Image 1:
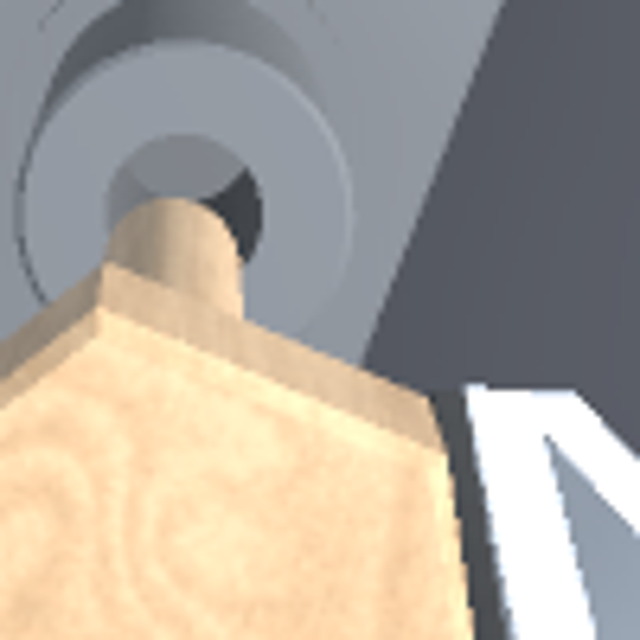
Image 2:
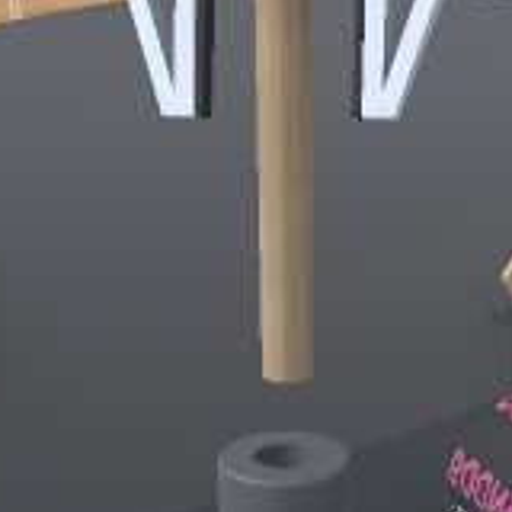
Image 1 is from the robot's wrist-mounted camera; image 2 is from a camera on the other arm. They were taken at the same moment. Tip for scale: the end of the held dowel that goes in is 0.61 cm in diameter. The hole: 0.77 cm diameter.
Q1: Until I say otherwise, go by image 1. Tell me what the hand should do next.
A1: It's lined up and straight, so guide it straight in.
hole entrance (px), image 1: (183, 214)
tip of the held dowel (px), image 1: (171, 267)
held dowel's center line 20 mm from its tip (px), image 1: (165, 377)
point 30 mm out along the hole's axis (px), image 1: (181, 363)
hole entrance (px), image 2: (284, 455)
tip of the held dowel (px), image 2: (287, 373)
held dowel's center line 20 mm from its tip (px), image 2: (285, 211)
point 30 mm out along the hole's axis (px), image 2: (280, 217)
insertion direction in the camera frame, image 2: [0.05, 0.92, 0.39]
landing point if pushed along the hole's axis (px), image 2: (288, 454)
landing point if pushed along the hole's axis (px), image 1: (173, 222)
